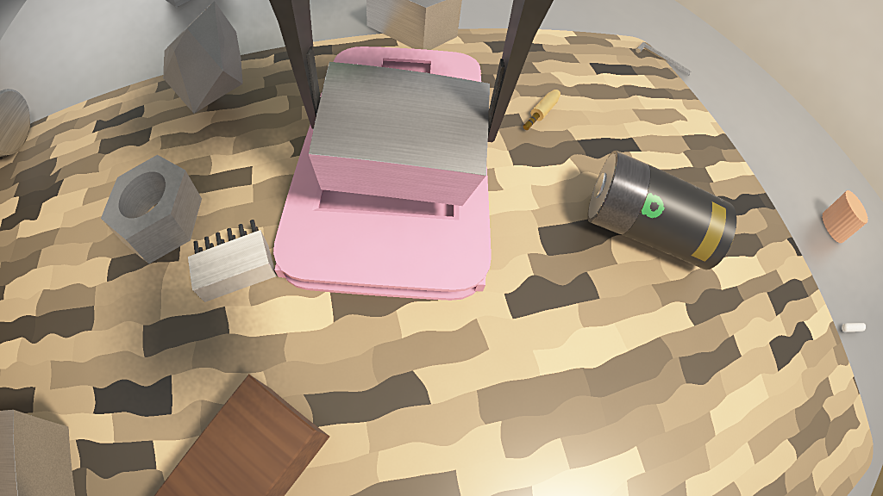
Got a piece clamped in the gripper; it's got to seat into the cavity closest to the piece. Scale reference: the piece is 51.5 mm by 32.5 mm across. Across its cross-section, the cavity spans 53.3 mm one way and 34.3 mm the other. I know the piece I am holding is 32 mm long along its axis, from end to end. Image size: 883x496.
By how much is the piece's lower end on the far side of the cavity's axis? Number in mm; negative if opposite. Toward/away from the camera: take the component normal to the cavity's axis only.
-4.4

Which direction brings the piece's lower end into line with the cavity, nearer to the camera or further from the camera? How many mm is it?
further, 4.4 mm

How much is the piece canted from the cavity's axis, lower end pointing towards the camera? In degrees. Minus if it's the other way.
-20

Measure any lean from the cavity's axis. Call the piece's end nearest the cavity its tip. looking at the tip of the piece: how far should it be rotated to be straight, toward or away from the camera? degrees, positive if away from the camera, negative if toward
-20°
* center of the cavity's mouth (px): [389, 176]
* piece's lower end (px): [397, 156]
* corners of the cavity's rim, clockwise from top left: [333, 144], [454, 151], [454, 215], [317, 206]
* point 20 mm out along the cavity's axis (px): [388, 142]
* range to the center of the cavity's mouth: 16.9 cm
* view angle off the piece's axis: 23°
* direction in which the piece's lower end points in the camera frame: [-0.17, 0.18, 0.97]
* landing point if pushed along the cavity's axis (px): [396, 184]
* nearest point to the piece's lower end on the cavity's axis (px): [388, 147]
